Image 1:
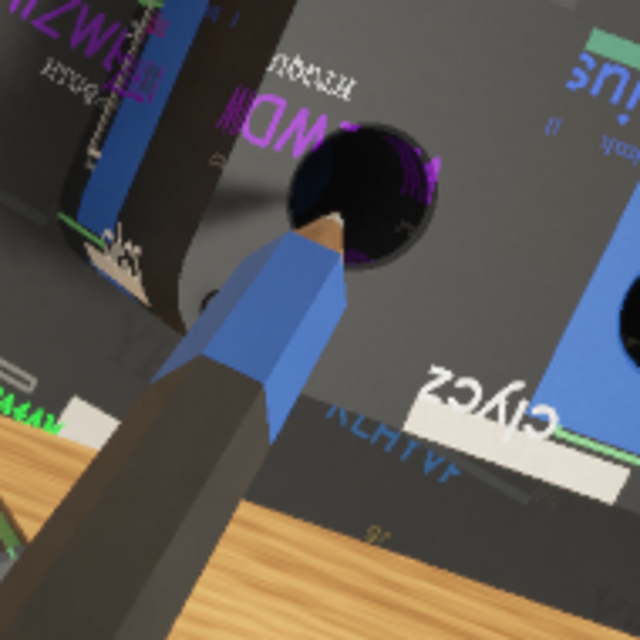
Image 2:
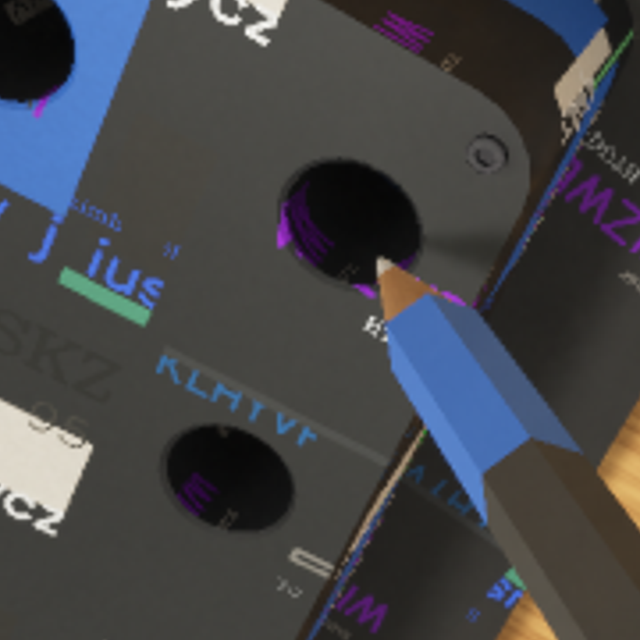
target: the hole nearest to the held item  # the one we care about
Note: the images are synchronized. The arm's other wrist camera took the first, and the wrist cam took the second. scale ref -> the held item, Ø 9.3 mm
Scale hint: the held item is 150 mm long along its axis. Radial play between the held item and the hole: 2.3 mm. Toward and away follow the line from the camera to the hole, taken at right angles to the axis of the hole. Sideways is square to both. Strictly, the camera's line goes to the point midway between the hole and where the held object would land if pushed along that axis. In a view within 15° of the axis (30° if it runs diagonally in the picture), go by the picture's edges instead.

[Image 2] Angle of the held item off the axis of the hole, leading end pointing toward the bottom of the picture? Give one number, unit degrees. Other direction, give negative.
0
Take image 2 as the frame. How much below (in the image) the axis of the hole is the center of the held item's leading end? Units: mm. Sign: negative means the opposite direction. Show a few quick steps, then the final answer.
Leading end at [381, 262], hole at [350, 226]
Gap along the axis ≈ 8.0 mm
Pushed straight in, it lands at [406, 232]
Its miss has a component of 6.1 px toward the bottom of the picture
Scale that way ≈ 9.15 px/mm
Offset = 6.1 / 9.15 = 0.7 mm
Answer: 0.7
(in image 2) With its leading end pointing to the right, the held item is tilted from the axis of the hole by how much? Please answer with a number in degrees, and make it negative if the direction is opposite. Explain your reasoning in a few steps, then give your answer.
Leading end at [381, 262]
50 mm back along its center line: [522, 469]
If it were straight, that would be at [172, 513]
The difference has a component of 320.1 px to the right
At about 12.6 px/mm, that's 320.1 / 12.6 = 25.4 mm
Its tail end leans asin(25.4 / 50) = 31° that way, so its leading end points to the left
Answer: -31
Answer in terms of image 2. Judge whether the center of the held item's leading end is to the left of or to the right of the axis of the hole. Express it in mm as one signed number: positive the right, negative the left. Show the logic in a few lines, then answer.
Leading end at [381, 262], hole at [350, 226]
Gap along the axis ≈ 8.0 mm
Pushed straight in, it lands at [406, 232]
Its miss has a component of 54.4 px to the right
Scale that way ≈ 9.54 px/mm
Offset = 54.4 / 9.54 = 5.7 mm
Answer: 5.7
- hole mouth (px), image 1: [362, 197]
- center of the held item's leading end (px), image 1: [335, 217]
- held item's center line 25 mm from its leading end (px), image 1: [286, 294]
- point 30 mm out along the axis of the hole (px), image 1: [507, 253]
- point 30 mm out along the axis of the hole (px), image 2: [238, 350]
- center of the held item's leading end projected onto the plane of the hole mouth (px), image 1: [304, 204]
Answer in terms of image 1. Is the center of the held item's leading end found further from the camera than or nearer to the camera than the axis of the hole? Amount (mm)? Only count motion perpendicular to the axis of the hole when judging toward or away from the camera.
5.0 mm nearer
